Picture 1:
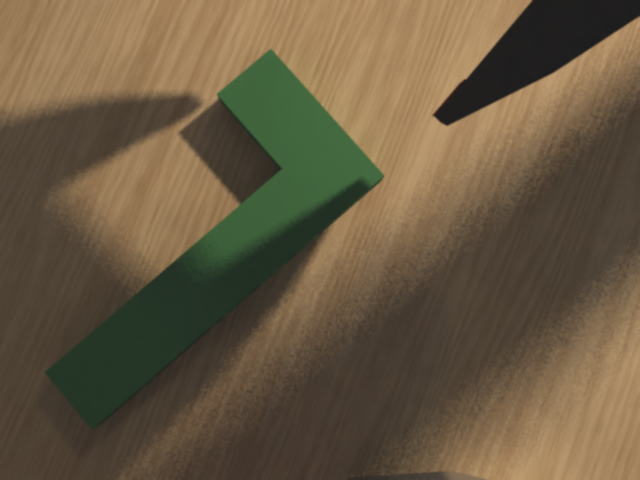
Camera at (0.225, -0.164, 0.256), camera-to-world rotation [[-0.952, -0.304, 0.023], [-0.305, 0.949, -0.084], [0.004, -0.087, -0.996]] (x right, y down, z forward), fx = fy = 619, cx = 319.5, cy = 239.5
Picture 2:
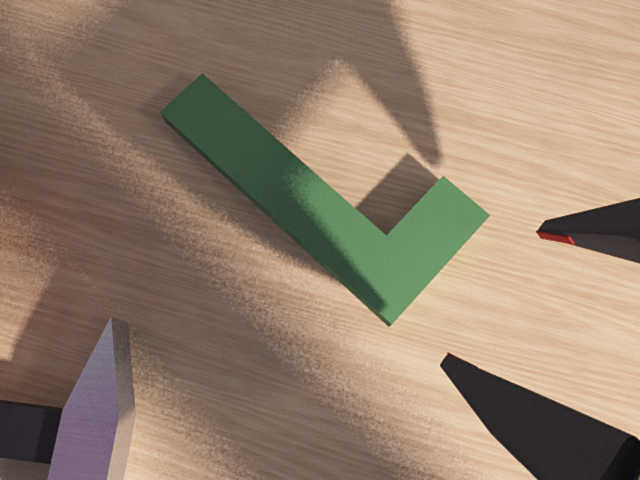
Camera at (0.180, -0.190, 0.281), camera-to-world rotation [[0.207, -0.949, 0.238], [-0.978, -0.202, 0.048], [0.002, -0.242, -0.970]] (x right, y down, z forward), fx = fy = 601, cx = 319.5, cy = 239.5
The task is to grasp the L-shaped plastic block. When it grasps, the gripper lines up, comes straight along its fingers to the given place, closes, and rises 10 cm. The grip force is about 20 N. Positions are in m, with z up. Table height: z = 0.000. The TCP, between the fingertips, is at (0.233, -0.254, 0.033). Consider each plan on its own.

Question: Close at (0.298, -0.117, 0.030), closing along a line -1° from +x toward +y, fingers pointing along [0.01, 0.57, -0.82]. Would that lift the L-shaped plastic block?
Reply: No

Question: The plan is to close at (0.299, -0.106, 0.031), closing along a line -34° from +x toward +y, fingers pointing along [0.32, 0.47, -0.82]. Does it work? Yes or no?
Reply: No

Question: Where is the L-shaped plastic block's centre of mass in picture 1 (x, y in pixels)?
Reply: (231, 238)

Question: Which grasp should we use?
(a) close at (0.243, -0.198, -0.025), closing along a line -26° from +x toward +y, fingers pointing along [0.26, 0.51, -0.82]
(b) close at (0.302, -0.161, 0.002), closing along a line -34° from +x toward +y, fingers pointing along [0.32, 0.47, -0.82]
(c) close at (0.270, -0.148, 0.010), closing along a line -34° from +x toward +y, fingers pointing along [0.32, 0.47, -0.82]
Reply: (c)

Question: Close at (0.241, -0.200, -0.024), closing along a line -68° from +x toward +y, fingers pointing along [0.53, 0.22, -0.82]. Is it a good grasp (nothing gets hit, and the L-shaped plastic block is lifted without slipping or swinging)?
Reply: No.
